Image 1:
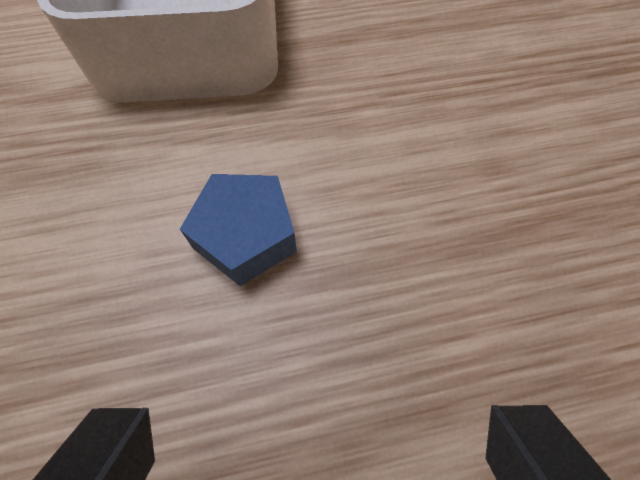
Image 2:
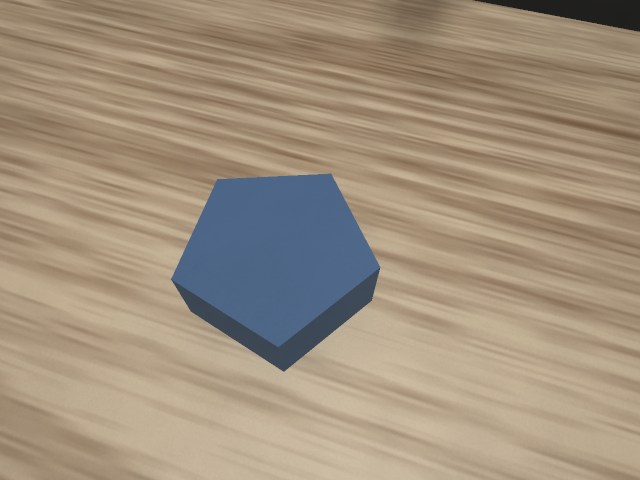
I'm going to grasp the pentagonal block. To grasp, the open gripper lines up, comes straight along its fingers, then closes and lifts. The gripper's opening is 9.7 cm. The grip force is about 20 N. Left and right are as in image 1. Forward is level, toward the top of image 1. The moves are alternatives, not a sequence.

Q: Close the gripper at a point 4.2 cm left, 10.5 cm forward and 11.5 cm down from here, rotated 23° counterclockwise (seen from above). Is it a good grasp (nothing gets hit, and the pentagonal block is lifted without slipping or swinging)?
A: Yes

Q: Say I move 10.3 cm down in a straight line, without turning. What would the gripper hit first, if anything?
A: Nothing

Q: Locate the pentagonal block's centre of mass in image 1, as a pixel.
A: (243, 225)

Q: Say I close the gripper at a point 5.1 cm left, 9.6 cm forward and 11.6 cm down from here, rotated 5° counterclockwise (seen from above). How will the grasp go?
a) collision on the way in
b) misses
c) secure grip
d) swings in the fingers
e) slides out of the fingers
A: e

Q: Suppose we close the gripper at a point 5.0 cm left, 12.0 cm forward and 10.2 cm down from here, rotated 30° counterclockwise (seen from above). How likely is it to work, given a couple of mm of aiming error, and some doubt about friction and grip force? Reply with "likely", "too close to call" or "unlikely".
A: too close to call

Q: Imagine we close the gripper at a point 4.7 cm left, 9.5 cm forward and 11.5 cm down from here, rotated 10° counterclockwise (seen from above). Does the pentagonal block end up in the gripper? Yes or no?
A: No

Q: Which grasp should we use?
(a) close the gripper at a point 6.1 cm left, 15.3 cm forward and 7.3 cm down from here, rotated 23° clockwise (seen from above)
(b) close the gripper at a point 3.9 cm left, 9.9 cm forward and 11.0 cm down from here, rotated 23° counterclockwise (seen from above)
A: (b)

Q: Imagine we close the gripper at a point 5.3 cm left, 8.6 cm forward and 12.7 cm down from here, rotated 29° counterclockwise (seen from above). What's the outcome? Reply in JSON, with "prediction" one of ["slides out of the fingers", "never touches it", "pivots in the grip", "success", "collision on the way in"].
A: {"prediction": "collision on the way in"}

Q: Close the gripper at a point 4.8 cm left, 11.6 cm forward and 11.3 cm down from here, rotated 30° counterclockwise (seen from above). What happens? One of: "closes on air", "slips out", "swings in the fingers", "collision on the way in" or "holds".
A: holds

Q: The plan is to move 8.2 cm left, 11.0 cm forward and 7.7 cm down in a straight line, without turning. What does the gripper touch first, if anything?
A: Nothing

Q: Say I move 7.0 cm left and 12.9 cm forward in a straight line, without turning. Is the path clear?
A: Yes
